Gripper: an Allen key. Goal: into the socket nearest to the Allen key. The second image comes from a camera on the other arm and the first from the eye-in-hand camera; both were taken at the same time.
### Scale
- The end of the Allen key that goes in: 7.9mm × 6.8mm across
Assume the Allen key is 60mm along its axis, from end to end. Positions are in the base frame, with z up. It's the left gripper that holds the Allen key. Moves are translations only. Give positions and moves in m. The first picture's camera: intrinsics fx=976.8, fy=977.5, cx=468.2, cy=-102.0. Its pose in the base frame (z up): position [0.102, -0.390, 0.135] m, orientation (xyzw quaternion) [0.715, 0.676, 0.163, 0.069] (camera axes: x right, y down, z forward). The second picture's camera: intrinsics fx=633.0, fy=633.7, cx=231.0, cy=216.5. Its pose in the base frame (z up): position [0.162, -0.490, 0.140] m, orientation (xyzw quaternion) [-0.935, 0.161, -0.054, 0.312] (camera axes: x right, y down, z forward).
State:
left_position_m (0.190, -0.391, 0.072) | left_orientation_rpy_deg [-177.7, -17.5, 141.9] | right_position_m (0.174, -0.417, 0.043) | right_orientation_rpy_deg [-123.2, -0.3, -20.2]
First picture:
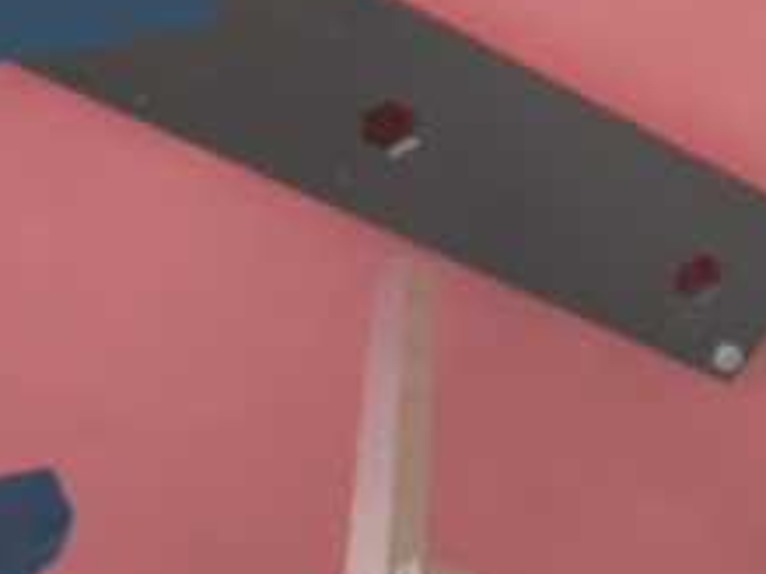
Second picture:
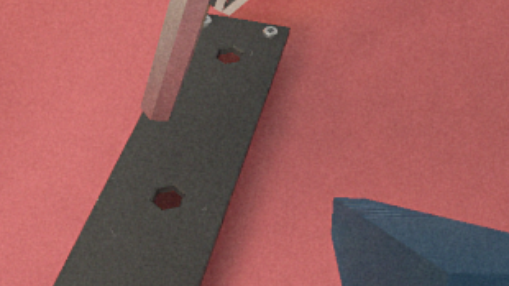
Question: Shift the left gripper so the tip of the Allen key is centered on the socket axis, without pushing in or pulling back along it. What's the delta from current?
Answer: (0.000, 0.000, 0.000)
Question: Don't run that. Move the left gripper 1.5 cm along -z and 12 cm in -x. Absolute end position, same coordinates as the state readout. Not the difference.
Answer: (0.070, -0.391, 0.057)
